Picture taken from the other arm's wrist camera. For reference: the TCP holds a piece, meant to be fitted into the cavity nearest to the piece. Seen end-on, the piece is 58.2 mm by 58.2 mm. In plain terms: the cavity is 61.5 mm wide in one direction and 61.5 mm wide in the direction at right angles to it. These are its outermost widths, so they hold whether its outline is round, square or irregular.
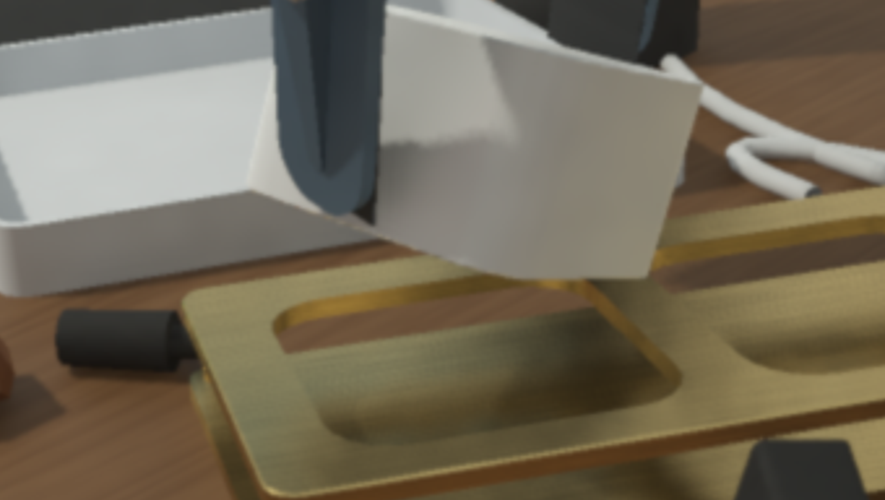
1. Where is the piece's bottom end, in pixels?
[448, 230]
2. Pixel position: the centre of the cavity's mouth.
[466, 348]
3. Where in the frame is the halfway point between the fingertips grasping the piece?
[467, 125]
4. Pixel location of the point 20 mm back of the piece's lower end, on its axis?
[478, 119]
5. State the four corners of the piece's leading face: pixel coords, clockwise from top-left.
[222, 181], [405, 191], [666, 278], [504, 281]
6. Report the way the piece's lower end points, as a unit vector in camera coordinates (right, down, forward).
[-0.22, 0.94, 0.25]
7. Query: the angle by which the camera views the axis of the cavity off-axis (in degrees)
65
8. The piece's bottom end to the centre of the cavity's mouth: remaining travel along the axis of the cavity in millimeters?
18.4 mm
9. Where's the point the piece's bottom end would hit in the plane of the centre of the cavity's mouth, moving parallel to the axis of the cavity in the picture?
[450, 325]
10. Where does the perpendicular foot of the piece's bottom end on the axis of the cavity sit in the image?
[464, 250]
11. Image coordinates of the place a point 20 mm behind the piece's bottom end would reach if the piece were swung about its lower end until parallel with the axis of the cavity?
[445, 121]
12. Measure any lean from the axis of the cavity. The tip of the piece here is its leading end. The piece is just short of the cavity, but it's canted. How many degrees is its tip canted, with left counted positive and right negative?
+16°
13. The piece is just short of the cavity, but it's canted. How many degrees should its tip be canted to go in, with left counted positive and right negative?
-16°
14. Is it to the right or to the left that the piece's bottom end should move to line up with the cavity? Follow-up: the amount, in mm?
2.6 mm right
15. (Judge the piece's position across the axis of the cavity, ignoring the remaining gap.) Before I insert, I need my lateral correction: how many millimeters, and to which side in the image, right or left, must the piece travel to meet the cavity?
2.6 mm, right
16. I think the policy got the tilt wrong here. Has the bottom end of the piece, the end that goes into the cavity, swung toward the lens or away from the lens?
toward
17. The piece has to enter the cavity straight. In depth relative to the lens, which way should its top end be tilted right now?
Toward the lens
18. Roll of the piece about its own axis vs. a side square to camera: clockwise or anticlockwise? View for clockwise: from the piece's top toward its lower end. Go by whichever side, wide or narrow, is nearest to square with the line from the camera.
Clockwise
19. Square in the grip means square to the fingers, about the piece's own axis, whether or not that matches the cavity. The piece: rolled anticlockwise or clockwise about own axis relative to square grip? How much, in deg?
10° anticlockwise
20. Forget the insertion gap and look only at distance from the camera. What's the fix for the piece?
Move it toward the camera.
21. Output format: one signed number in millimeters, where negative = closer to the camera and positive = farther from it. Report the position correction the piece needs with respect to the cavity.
-9.6
